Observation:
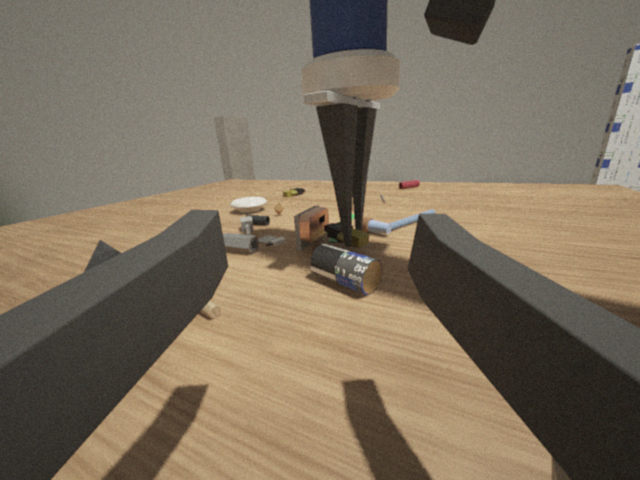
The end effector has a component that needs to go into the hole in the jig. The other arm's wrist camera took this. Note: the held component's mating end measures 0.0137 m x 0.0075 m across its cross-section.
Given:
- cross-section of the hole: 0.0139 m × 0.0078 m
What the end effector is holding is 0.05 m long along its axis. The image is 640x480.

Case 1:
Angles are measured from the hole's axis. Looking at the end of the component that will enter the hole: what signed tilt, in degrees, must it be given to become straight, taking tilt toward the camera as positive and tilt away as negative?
22.0°
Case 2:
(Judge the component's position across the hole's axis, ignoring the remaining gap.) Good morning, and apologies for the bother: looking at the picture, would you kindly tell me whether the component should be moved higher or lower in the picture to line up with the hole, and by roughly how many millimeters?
Higher, by 7.2 mm
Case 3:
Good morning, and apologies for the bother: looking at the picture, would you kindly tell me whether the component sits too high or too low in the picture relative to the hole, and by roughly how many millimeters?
Too low, by 7.2 mm
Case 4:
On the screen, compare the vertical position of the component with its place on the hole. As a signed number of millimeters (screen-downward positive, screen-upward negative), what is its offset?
+7.2 mm
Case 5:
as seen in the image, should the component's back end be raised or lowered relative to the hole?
it should be raised.
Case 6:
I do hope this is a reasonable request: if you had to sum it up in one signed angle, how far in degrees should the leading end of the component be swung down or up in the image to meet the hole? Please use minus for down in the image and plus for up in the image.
-11.5°
